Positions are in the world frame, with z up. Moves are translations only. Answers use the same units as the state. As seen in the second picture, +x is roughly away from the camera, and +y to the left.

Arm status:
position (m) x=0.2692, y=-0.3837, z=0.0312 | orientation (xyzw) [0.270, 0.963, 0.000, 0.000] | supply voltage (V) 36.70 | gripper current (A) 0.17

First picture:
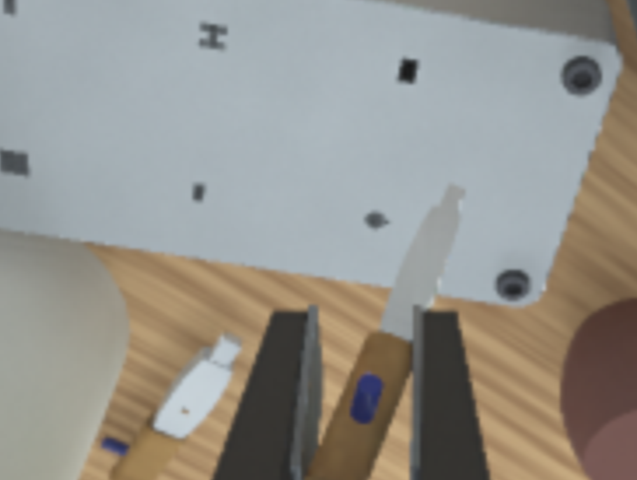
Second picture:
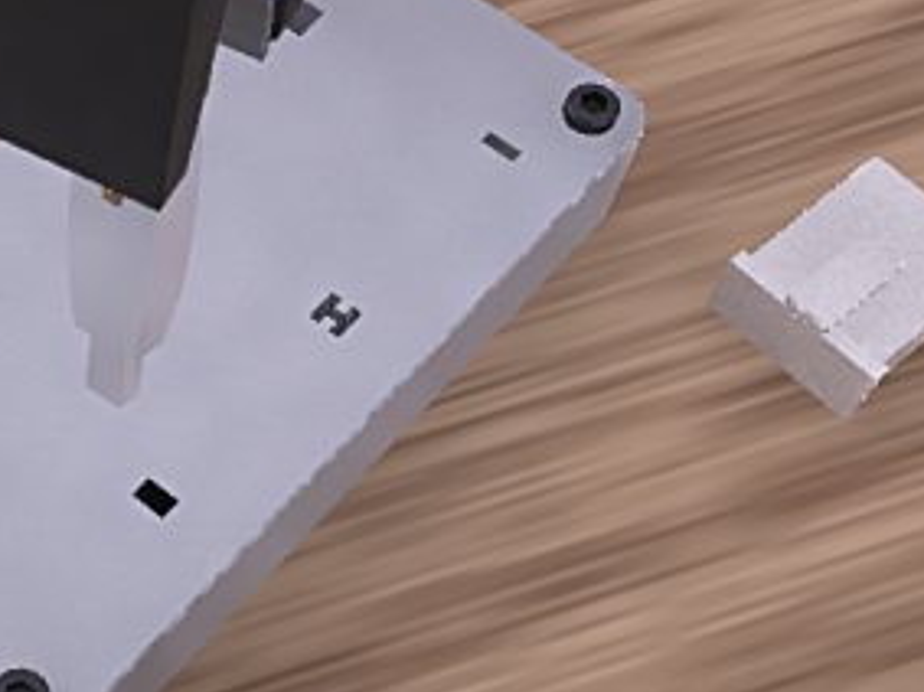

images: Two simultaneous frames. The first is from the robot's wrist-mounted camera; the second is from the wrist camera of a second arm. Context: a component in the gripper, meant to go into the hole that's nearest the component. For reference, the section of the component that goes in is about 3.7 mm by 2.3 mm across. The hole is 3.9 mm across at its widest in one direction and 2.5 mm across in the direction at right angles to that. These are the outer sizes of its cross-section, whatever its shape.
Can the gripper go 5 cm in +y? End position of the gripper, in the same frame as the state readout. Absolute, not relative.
x=0.2692, y=-0.3337, z=0.0312
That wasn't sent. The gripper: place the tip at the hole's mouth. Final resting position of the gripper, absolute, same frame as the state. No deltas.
x=0.2740, y=-0.3879, z=0.0033
